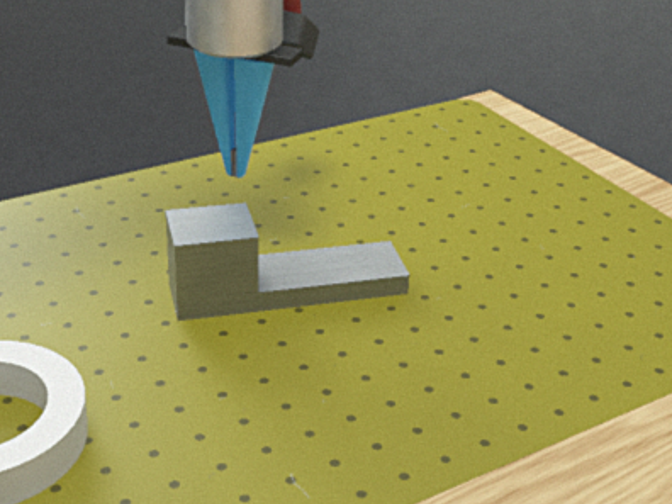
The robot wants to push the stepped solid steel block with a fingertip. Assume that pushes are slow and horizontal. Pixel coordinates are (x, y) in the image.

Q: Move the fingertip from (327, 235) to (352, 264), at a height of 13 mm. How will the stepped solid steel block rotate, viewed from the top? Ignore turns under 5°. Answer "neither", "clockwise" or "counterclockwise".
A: clockwise
